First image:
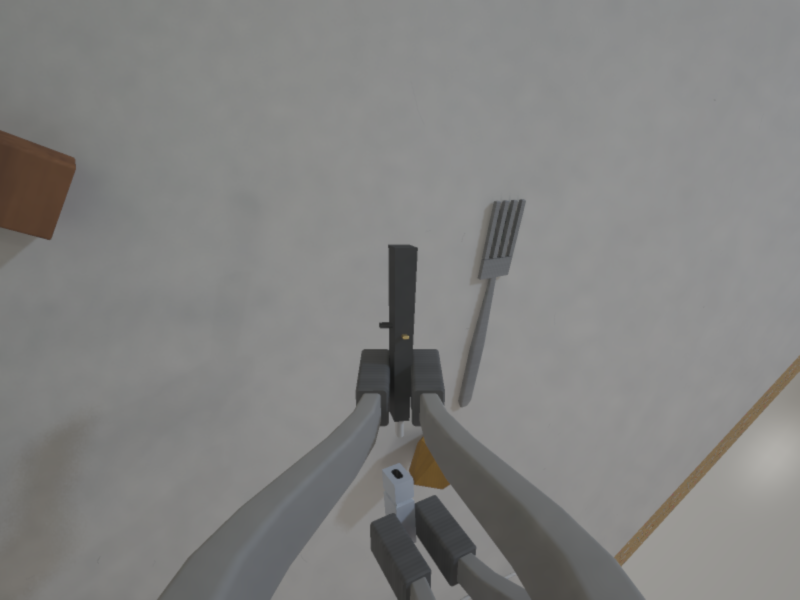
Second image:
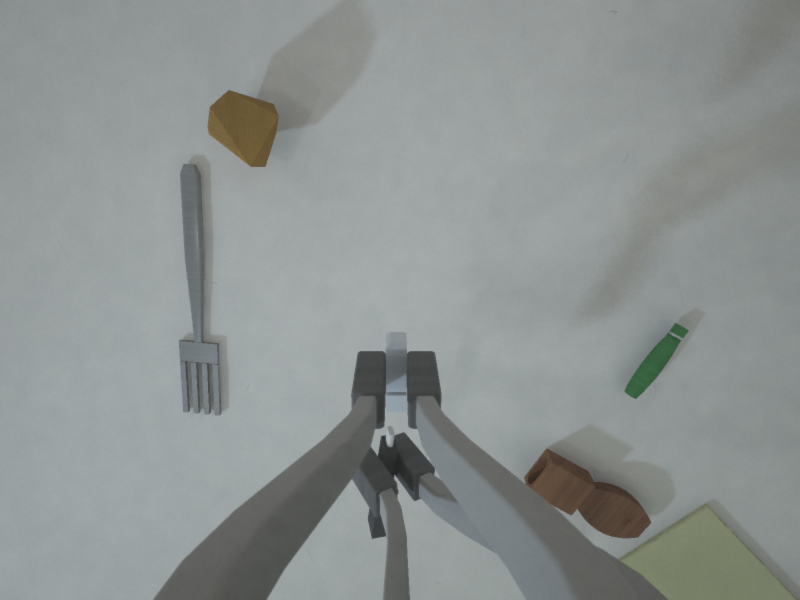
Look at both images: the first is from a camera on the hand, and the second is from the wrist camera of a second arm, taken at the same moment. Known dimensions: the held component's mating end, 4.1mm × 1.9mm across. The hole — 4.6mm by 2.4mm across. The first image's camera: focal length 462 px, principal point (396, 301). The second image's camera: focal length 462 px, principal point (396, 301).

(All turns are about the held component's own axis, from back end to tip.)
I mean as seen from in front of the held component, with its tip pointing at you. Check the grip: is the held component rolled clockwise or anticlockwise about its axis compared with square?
clockwise
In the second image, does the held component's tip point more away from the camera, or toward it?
toward
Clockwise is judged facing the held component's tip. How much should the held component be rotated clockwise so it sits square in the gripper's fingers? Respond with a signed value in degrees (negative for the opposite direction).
-14
